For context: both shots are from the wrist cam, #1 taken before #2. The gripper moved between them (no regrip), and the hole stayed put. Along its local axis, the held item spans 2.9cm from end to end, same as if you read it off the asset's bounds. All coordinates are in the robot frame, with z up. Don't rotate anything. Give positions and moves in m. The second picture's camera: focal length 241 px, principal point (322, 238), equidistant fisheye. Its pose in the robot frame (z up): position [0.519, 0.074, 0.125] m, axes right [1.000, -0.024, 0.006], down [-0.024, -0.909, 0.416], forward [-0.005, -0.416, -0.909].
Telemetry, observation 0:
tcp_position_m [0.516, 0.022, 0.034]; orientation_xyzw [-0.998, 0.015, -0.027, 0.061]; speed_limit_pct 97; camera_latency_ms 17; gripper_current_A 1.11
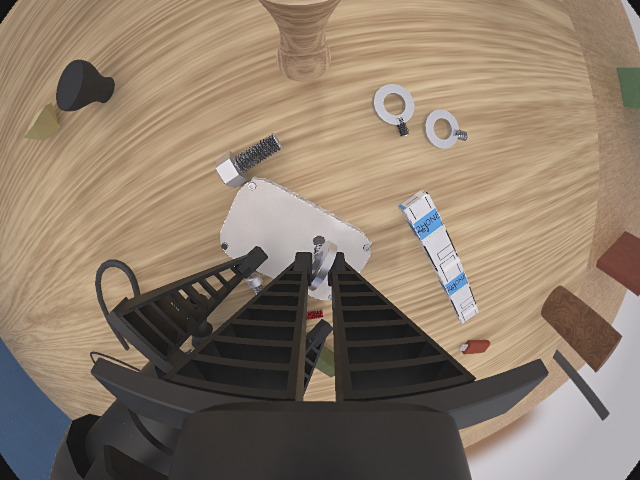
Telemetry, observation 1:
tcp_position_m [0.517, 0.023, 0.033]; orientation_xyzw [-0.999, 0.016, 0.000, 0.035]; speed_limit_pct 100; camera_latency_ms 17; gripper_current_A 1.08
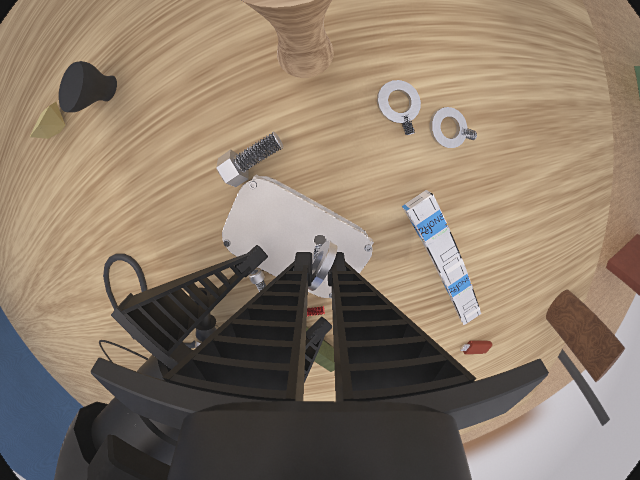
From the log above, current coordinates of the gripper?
[0.517, 0.023, 0.033]
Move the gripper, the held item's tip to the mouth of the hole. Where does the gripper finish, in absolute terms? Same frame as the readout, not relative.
[0.517, 0.023, 0.023]
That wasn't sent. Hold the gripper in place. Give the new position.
[0.517, 0.023, 0.033]
